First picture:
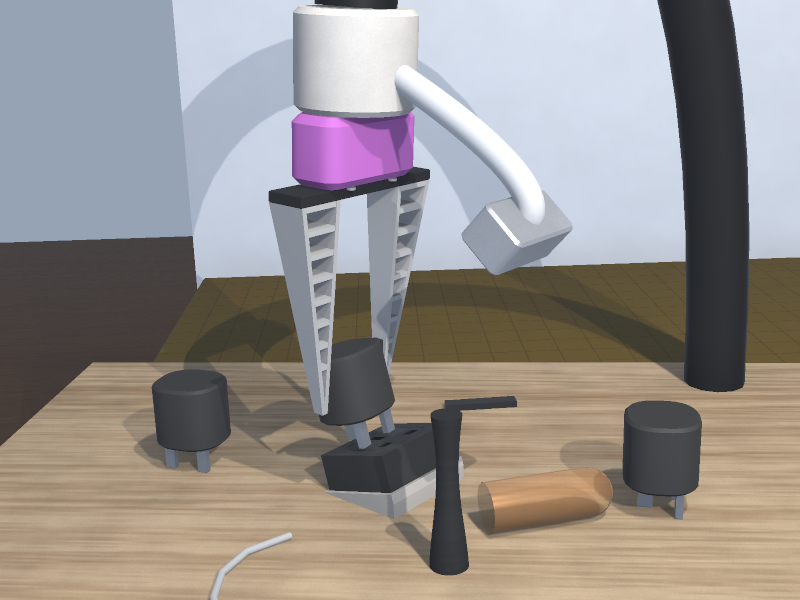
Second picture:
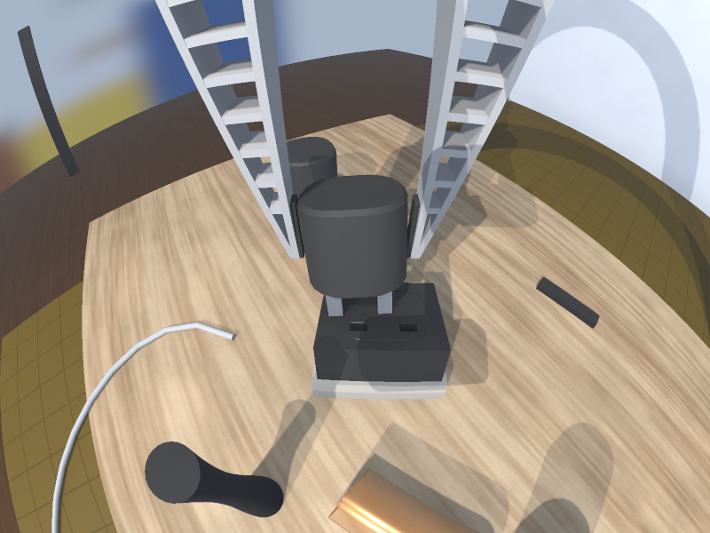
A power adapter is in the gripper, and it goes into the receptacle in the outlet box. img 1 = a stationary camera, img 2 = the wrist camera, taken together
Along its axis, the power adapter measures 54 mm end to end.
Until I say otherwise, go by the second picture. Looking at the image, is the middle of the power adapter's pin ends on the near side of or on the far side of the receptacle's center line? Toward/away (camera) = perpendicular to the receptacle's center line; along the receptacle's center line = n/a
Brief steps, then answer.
The second picture: tip at (360, 299), receptacle at (383, 313)
The first picture: tip at (365, 438), receptacle at (386, 438)
Let g be the gap along the axis, d the offset away from the second picture's camera, and s the offset to the right in the second picture
s ≈ -11.0 mm
In the second picture it looks 5.9 mm out along the axis: 0.76 g + 0.64 d + 0.03 s = 5.9
In the first picture it looks -11.8 mm across the axis (right is positive): -0.68 d + 0.73 s = -11.8
Solving: g = 3.5 mm, d = 5.5 mm
Answer: far side
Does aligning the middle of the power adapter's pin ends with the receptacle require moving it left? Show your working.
Tip at (360, 299), receptacle at (383, 313)
Gap along the axis ≈ 3.5 mm
Pushed straight in, it lands at (360, 304)
Its miss has a component of 23.3 px left
Scale that way ≈ 2.12 px/mm
Offset = 23.3 / 2.12 = 11.0 mm
Answer: no
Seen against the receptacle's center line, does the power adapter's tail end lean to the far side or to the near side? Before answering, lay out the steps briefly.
Tip at (360, 299)
50 mm back along its center line: (352, 200)
If it were straight, that would be at (361, 198)
The difference has a component of 2.1 px to the near side
At about 0.89 px/mm, that's 2.1 / 0.89 = 2.4 mm
Its tail end leans asin(2.4 / 50) = 3° that way, so its tip points to the far side
Answer: near side
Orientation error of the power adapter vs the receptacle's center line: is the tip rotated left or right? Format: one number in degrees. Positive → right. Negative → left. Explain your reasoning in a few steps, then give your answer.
Tip at (360, 299)
50 mm back along its center line: (352, 200)
If it were straight, that would be at (361, 198)
The difference has a component of 8.4 px left
At about 2.54 px/mm, that's 8.4 / 2.54 = 3.3 mm
Its tail end leans asin(3.3 / 50) = 4° that way, so its tip points right
Answer: 4
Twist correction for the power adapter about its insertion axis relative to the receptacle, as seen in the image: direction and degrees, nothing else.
clockwise 2°
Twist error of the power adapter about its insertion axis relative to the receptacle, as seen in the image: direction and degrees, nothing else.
counterclockwise 2°
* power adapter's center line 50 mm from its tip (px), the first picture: (343, 356)
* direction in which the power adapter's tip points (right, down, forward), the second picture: [0.07, 0.82, 0.57]
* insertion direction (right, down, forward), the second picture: [0.00, 0.85, 0.53]
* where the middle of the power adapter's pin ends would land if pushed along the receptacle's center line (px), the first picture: (366, 444)
